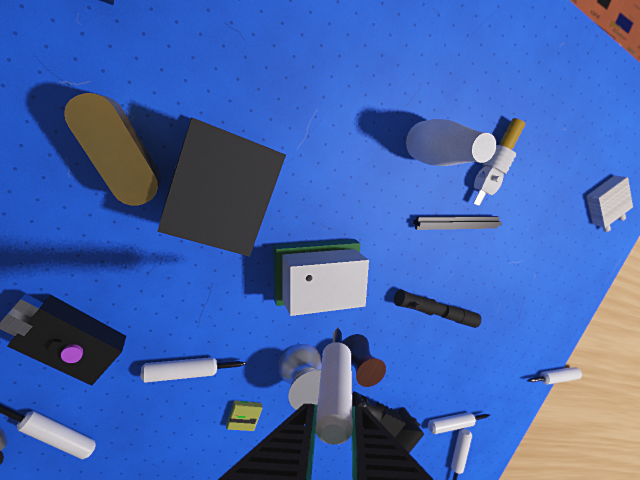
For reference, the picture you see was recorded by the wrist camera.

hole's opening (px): [309, 278]
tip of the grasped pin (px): [337, 327]
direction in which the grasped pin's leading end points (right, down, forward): [0.05, -0.30, 0.95]
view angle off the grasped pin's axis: 29 degrees
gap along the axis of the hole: 55.4 mm
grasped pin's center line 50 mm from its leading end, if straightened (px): [386, 396]
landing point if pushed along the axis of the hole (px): [305, 282]
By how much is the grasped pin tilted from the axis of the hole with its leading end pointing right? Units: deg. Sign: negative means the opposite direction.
+22
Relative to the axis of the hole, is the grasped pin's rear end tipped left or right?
left
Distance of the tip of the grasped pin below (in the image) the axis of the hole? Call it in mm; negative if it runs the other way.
+2.3
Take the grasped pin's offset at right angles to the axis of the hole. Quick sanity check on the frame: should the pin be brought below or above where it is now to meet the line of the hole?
Above
